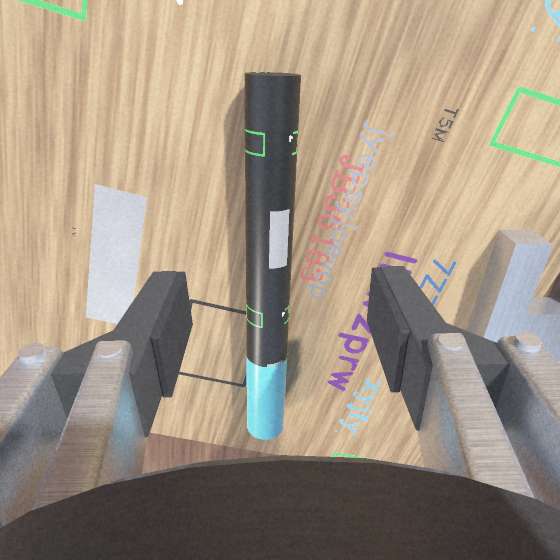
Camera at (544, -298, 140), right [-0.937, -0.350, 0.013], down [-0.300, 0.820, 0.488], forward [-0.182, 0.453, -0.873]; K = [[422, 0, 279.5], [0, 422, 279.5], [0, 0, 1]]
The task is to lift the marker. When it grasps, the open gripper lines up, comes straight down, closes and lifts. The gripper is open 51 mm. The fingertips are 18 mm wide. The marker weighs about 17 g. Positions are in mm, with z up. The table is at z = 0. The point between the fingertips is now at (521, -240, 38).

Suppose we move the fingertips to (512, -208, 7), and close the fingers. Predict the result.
It's held firmly, and lifts cleanly.
